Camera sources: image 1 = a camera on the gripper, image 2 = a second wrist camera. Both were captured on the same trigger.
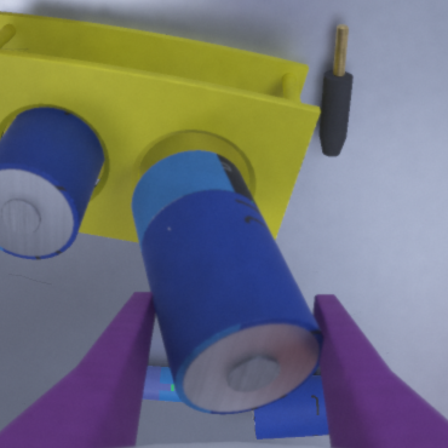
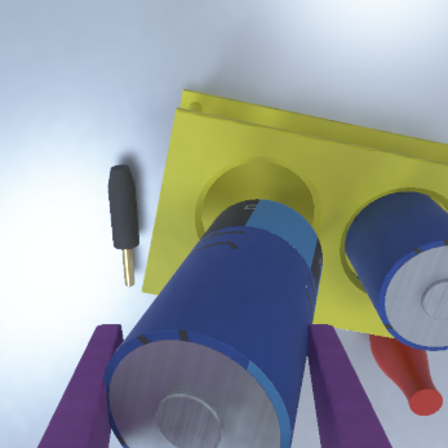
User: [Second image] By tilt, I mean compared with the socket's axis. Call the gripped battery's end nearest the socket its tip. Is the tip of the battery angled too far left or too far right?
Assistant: Too far right
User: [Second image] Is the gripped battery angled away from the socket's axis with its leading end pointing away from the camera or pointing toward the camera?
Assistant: away
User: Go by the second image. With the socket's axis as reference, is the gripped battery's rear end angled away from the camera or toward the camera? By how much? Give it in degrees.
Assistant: toward, 5°
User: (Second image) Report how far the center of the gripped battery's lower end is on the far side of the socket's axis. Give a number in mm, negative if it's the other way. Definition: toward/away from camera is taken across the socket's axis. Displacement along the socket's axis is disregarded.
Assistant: 4.5
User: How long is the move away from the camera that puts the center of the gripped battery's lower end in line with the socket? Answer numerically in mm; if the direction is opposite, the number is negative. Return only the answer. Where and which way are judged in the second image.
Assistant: -4.5
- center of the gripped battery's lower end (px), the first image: (188, 199)
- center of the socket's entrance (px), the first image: (193, 184)
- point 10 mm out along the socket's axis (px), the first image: (190, 203)
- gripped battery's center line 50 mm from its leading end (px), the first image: (237, 332)
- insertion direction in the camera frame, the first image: [-0.02, -0.66, 0.75]
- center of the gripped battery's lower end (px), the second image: (262, 254)
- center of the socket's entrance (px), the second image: (258, 218)
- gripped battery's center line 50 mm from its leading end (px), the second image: (210, 374)
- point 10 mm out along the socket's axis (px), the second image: (261, 232)
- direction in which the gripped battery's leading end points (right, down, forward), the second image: [0.29, -0.27, 0.92]
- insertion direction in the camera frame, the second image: [0.00, -0.30, 0.95]
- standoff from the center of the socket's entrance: 14.1 mm
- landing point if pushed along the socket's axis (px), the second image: (258, 232)
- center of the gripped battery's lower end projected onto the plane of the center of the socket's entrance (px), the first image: (192, 172)
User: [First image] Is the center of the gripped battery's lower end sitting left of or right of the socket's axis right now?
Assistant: left
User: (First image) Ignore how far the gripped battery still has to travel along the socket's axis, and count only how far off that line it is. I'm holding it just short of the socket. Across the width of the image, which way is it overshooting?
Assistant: To the left.
